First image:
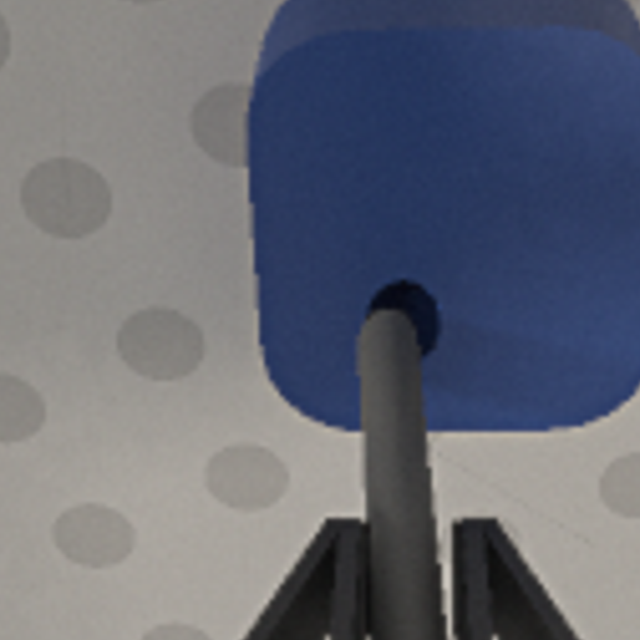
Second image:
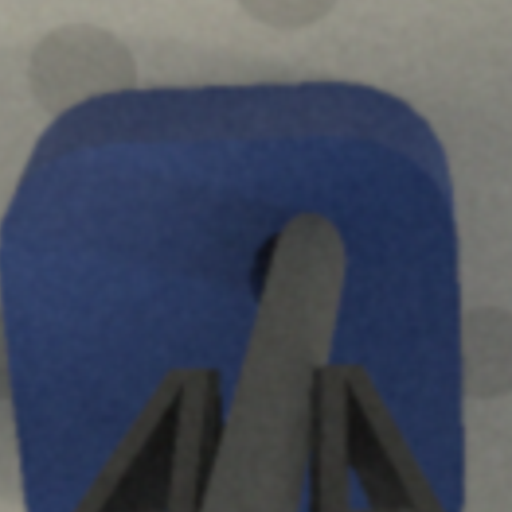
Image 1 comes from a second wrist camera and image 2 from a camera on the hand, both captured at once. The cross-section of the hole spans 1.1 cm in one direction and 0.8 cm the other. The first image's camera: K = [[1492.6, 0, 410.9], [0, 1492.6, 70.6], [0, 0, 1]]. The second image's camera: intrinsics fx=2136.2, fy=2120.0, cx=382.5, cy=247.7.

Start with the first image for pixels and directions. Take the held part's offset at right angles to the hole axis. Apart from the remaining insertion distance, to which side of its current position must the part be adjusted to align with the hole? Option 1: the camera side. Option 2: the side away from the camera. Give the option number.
1
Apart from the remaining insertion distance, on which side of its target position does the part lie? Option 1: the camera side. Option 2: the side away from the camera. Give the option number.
2
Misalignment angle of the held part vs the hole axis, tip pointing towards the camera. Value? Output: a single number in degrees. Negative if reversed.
2
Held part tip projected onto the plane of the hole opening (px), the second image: [310, 258]
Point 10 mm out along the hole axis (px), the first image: [403, 377]
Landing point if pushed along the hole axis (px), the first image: [387, 343]
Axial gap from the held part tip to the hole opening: 0.4 mm
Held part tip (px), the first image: [387, 345]
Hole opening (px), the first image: [404, 323]
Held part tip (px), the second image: [310, 259]
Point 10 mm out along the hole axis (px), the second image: [289, 325]
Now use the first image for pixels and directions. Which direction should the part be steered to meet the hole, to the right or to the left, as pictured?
It should be steered to the right.
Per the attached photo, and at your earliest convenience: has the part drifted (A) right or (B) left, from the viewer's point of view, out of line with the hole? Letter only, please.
B
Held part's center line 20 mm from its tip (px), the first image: [396, 466]
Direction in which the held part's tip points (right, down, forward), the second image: [0.05, -0.35, 0.94]
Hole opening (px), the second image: [292, 283]
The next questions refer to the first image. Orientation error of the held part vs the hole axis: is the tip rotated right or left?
Left
